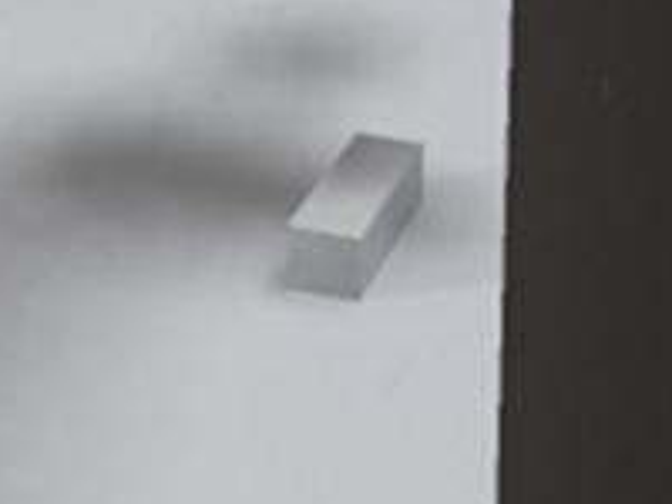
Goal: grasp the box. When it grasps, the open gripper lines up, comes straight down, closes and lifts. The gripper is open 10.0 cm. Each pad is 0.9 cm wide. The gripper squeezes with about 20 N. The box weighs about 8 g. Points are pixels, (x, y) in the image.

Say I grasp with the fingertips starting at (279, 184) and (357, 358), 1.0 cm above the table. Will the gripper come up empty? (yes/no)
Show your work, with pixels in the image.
Way in: clear.
The fingers overlap it by 1.2 cm from their tips.
They meet a corner or a slope.
That's too steep for friction to hold.
Answer: yes
